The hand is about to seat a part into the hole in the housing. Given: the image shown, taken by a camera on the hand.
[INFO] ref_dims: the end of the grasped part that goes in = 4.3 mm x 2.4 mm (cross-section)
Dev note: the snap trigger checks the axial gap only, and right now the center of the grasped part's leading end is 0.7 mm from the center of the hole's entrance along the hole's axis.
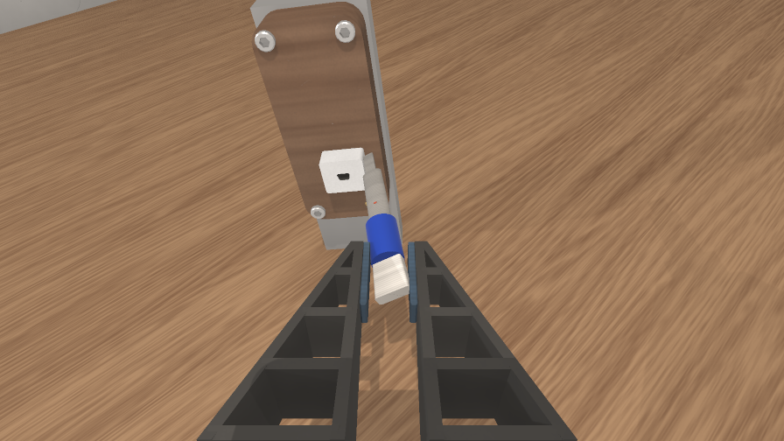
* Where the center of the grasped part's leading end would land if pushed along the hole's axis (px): (368, 155)
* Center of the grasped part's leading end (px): (368, 156)
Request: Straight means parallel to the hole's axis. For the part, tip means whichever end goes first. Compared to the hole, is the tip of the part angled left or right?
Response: Left.
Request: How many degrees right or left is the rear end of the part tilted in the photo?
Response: 10° right.
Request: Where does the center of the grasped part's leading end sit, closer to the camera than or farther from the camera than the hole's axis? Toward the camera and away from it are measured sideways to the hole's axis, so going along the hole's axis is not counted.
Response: Closer
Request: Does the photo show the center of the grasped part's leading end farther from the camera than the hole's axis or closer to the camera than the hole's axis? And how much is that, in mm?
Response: 12 mm closer
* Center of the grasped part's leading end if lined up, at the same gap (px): (343, 177)
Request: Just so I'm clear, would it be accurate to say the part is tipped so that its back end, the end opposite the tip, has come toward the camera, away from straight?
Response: No
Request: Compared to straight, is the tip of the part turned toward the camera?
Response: Yes
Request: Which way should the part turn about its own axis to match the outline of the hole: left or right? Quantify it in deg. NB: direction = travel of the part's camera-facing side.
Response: Unclear from this view: somewhere between 11° right and 39° right. A closer look or another angle would help.
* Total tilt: 11°
